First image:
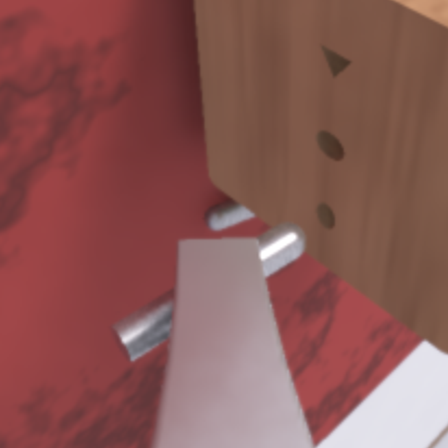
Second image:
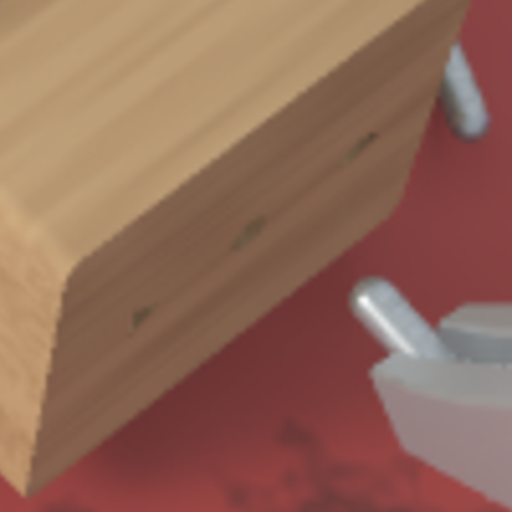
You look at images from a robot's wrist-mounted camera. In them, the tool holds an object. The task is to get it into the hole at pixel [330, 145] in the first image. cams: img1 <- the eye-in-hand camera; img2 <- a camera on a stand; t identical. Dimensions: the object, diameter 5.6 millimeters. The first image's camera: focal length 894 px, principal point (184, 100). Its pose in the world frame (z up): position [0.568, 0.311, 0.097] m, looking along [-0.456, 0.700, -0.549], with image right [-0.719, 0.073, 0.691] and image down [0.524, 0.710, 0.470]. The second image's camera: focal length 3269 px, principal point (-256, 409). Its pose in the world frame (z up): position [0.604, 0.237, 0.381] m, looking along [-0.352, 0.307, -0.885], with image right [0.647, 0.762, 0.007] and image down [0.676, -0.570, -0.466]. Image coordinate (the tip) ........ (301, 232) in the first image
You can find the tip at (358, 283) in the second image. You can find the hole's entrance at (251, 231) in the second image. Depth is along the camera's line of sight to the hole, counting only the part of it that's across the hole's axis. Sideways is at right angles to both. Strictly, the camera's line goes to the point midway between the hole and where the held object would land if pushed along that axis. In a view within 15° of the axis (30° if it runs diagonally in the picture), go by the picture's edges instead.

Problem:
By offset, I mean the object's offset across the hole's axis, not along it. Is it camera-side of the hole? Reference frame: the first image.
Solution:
Yes.

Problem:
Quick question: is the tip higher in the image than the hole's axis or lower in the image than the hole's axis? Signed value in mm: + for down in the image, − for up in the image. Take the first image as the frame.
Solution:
+7

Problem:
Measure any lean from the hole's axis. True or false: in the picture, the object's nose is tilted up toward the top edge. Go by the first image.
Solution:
False

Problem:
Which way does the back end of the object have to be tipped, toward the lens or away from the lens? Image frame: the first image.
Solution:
Toward the lens

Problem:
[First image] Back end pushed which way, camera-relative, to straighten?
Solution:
Toward the camera.
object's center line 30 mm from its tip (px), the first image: (131, 337)
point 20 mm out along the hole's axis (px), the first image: (245, 217)
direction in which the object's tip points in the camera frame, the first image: [0.83, -0.43, 0.35]
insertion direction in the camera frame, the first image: [0.72, -0.52, 0.46]
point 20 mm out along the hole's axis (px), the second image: (367, 340)
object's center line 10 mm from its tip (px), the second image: (414, 346)
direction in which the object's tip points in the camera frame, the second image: [-0.64, -0.75, 0.19]
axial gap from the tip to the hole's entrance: 16 mm
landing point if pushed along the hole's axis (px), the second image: (263, 195)
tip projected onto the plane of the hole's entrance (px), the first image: (367, 172)
